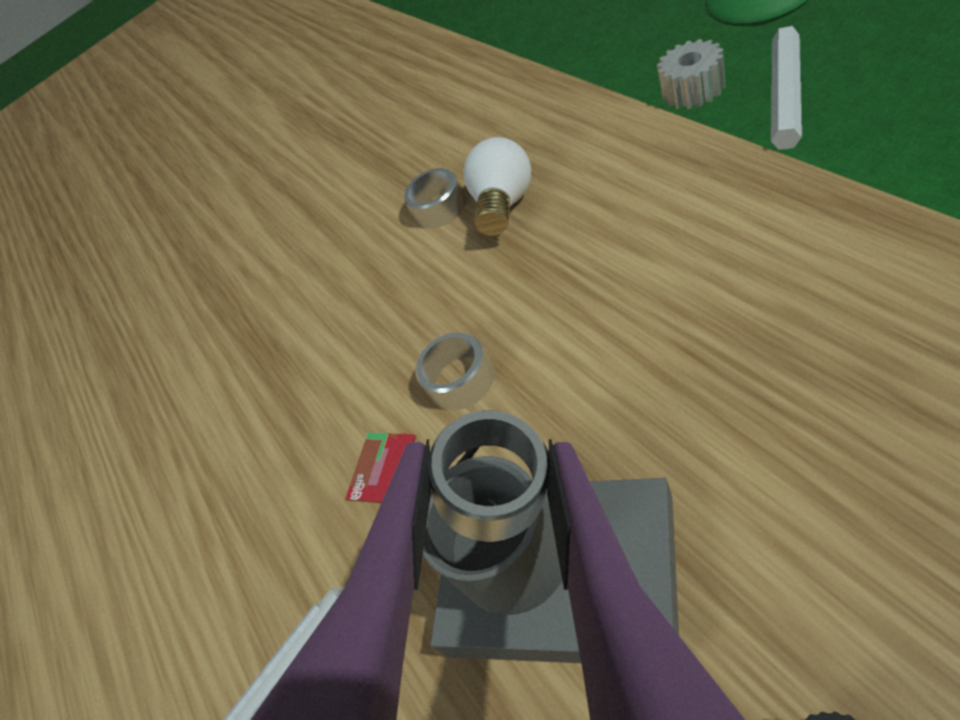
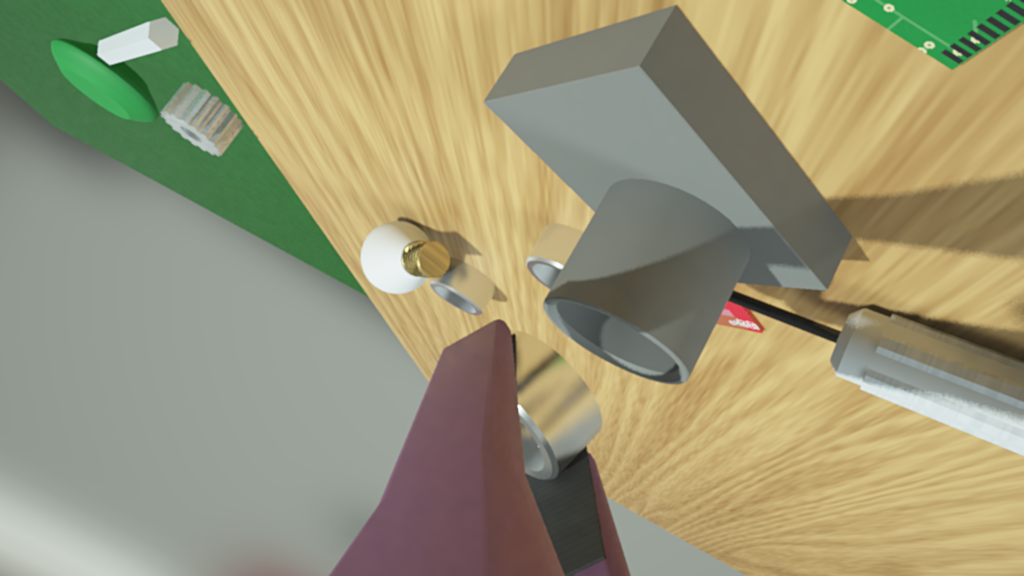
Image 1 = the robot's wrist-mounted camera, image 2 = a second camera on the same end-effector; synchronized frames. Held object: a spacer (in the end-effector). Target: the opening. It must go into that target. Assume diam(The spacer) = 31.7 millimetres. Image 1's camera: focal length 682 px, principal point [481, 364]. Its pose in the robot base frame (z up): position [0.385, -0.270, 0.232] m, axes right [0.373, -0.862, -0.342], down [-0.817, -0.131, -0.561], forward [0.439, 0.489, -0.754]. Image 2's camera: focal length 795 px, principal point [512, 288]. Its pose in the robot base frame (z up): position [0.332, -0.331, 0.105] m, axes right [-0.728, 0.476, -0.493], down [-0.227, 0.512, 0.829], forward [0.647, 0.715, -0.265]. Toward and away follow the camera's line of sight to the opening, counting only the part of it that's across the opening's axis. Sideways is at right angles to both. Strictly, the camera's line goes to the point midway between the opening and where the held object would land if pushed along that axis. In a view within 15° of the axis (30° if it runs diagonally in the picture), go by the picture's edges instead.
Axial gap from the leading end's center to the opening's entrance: 18 mm

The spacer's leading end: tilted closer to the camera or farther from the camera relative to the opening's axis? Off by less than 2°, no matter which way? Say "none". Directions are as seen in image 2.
Farther
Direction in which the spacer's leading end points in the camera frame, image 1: [0.00, 0.56, 0.83]
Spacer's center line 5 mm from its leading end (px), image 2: [535, 397]

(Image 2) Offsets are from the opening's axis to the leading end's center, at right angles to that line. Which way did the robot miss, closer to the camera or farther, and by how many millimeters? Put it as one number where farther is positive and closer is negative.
-6 mm

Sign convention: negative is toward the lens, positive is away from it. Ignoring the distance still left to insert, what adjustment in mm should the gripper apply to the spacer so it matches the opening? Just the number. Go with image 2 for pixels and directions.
6
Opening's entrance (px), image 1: [476, 514]

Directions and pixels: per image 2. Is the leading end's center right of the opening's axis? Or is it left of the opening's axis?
Left

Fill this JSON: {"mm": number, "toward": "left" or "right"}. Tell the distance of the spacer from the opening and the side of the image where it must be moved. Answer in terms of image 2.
{"mm": 8, "toward": "right"}
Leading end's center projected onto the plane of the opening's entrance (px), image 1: [508, 511]

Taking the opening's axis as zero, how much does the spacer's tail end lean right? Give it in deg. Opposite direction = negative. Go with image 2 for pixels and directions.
-15

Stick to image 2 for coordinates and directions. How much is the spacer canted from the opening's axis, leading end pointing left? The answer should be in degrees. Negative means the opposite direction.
-15
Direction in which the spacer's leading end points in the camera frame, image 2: [0.69, -0.59, 0.43]
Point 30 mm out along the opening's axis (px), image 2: [554, 450]
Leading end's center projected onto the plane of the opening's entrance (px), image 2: [585, 320]
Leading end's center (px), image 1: [488, 485]
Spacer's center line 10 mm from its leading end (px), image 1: [489, 470]
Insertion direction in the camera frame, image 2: [0.49, -0.83, 0.27]
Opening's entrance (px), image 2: [613, 342]
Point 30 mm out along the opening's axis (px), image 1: [437, 470]
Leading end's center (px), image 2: [549, 384]

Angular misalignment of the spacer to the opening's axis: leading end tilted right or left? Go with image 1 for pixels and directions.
Left

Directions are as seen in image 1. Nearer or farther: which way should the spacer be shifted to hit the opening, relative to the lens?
Farther

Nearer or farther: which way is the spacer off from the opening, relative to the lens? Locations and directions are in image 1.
Nearer
